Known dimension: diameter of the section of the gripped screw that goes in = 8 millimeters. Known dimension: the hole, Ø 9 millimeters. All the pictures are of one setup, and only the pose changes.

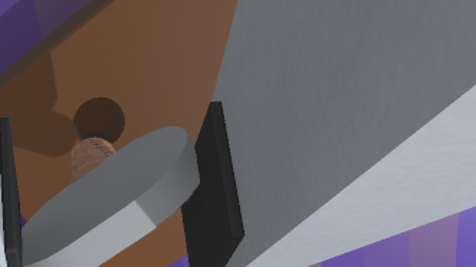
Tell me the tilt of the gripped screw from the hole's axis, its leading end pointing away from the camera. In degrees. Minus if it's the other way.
4
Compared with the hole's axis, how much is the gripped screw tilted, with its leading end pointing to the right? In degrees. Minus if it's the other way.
1
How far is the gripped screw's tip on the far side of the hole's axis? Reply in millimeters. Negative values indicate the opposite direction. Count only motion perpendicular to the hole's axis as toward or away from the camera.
3
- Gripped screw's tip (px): (93, 159)

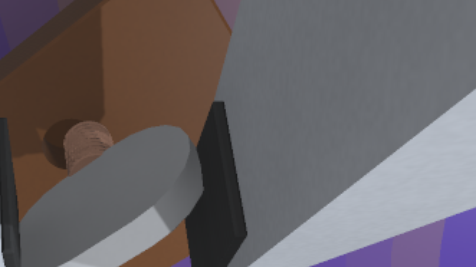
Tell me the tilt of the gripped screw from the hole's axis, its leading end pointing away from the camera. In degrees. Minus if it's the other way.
0
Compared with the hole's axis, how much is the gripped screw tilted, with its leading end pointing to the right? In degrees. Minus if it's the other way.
0
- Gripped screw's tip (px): (87, 142)

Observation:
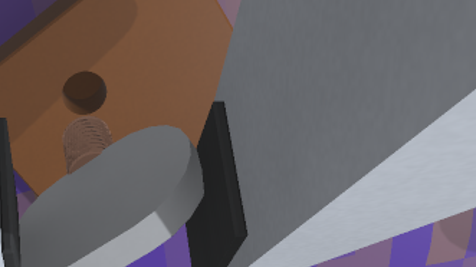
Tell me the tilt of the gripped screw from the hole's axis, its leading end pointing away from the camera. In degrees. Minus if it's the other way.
-3
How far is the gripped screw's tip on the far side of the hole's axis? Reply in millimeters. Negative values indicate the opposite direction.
-5
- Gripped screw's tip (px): (86, 137)

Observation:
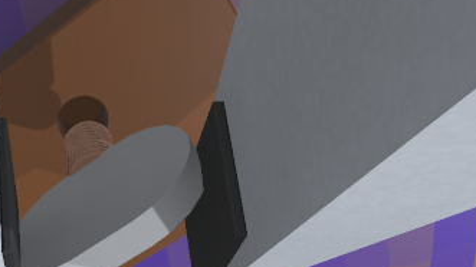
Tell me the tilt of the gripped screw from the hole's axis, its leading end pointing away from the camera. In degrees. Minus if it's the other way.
0
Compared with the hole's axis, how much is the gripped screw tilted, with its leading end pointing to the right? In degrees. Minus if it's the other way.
0
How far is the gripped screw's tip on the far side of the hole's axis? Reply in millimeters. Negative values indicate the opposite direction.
0
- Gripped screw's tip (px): (87, 142)

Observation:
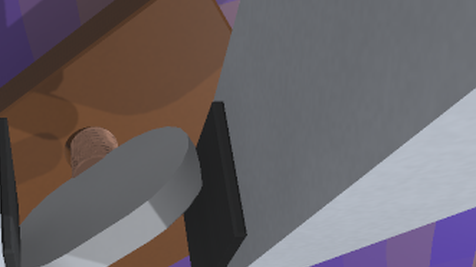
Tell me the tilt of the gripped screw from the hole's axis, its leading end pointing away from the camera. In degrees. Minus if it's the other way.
7
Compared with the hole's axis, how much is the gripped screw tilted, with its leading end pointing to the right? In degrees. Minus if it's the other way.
2
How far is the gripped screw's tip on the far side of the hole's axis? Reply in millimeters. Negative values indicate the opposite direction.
-4
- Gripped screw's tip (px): (94, 148)
